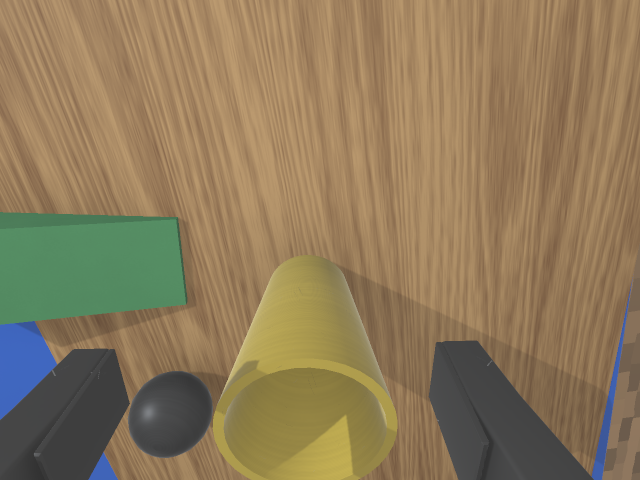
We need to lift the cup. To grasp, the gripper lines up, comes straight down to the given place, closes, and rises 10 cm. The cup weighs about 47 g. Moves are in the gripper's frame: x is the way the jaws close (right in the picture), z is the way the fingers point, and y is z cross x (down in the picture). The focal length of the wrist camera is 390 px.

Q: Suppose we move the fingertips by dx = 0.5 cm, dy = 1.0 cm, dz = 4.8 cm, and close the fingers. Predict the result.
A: It slips out as the fingers close.
